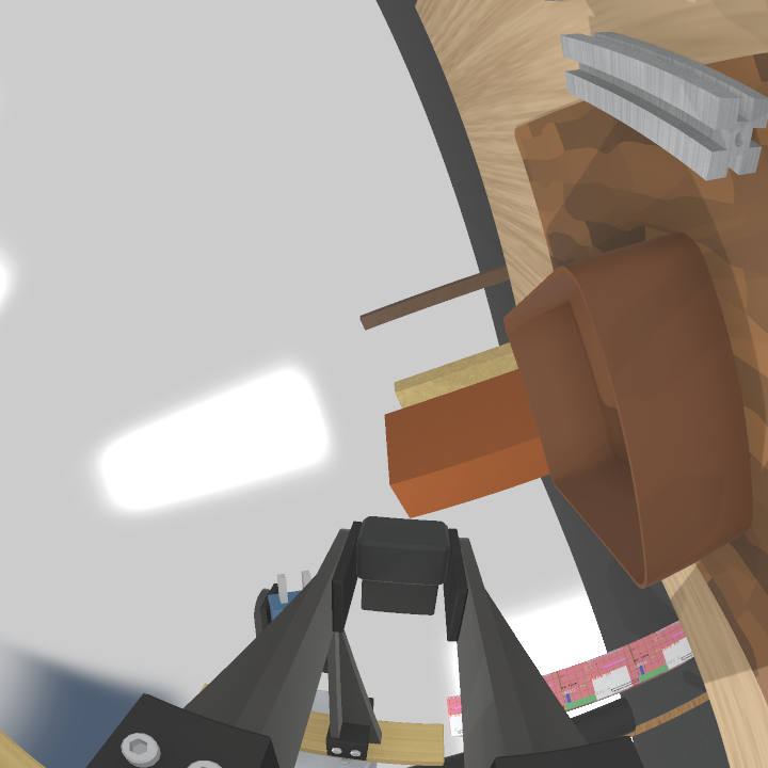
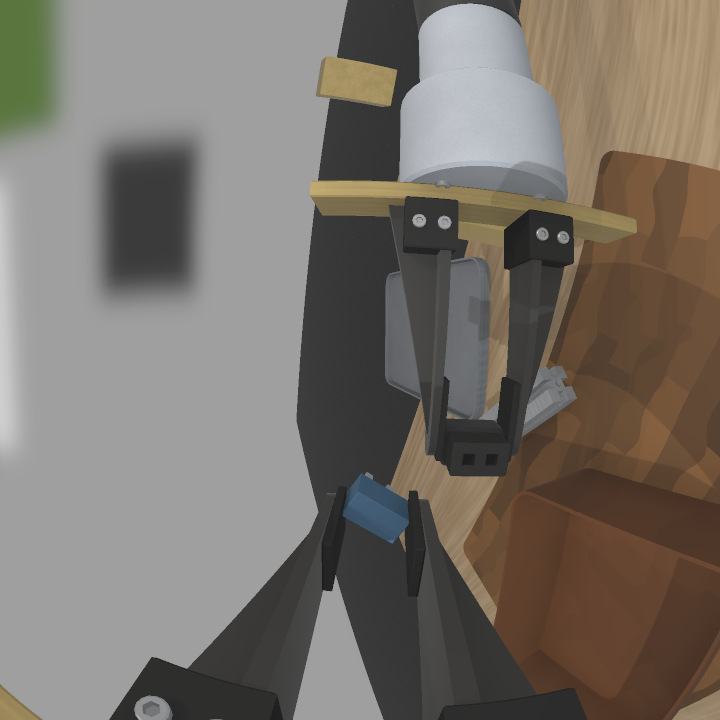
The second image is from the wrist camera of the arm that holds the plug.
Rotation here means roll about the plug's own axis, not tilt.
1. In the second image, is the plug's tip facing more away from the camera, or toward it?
away
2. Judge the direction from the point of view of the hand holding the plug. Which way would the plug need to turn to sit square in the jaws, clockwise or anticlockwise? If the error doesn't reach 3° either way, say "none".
anticlockwise
